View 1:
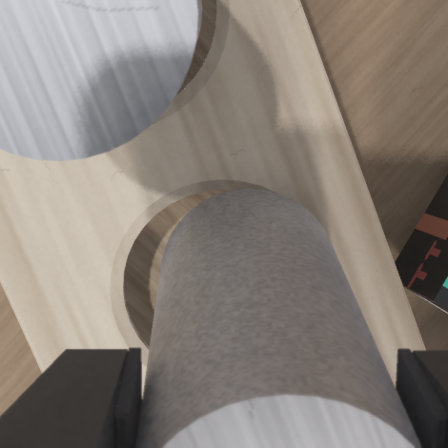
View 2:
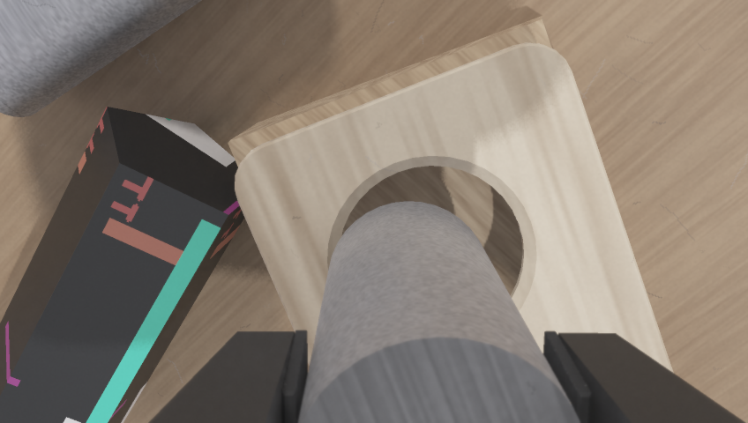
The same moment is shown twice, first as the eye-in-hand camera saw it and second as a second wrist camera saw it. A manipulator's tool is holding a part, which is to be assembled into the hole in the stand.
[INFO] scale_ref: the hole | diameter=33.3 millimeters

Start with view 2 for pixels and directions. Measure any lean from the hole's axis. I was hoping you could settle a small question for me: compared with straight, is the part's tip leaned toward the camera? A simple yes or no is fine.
No
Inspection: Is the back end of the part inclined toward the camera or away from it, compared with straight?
The back end is inclined 3° toward the camera.
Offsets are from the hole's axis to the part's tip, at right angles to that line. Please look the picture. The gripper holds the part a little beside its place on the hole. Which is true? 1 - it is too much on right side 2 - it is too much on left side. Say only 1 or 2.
2
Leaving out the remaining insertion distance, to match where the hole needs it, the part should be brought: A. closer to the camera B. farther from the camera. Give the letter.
A
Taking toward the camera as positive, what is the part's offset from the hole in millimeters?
-2.5 mm
